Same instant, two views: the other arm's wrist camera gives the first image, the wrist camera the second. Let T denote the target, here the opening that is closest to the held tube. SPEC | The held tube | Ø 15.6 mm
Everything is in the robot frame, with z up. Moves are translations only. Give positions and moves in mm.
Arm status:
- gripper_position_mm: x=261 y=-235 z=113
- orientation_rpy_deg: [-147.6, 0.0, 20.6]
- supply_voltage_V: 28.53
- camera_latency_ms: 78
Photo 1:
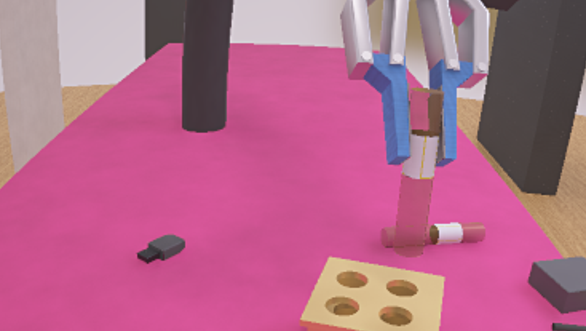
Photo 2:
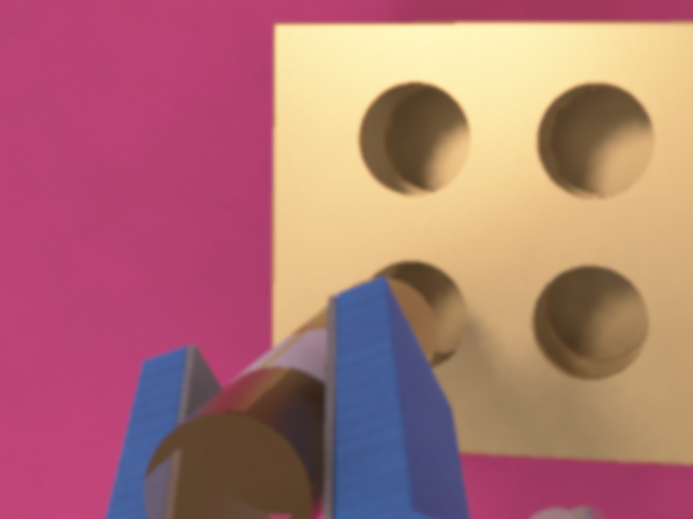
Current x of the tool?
261
